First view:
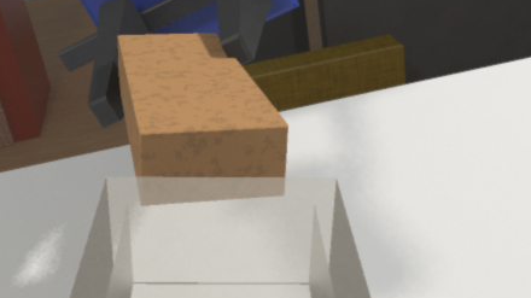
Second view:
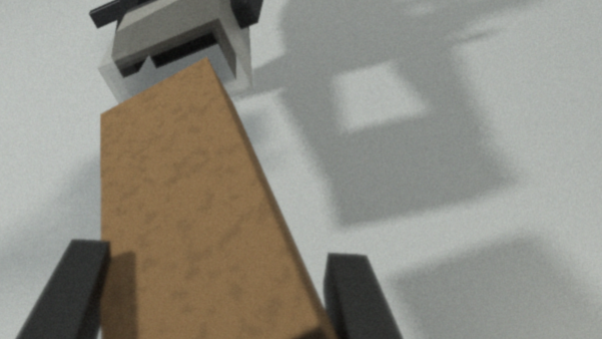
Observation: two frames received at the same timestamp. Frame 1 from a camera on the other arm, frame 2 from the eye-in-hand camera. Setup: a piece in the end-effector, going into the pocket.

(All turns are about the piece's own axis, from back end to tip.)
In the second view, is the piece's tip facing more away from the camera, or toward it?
Away

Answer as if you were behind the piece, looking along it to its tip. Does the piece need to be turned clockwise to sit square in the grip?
Yes
